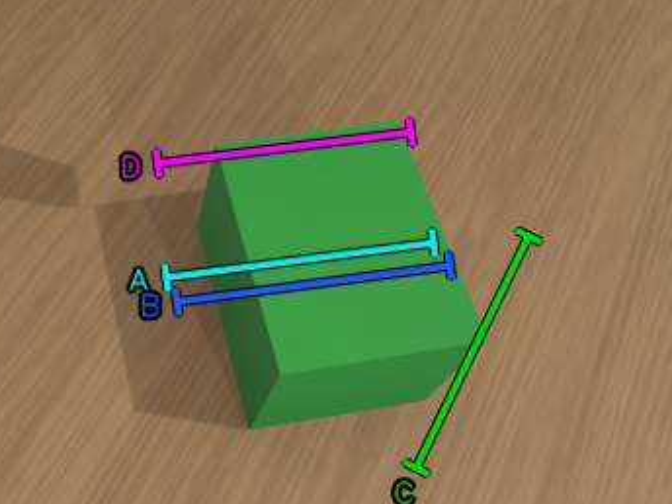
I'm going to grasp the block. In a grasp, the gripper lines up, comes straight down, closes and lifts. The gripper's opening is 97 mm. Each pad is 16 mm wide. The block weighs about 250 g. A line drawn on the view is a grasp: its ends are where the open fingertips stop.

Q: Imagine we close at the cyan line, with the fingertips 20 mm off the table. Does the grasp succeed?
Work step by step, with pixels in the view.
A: Open fingertips: (166, 277) and (433, 242)
Way in: clear.
The fingers overlap it by 37 mm from their tips.
Width at the pads: 62 mm
Once gripped, the pads press on it head-on.
Weight: about 250 g
Center of mass: (322, 275), 11 mm horizontally from the middle of where it's gripped
The pads can hold that.
Answer: Yes
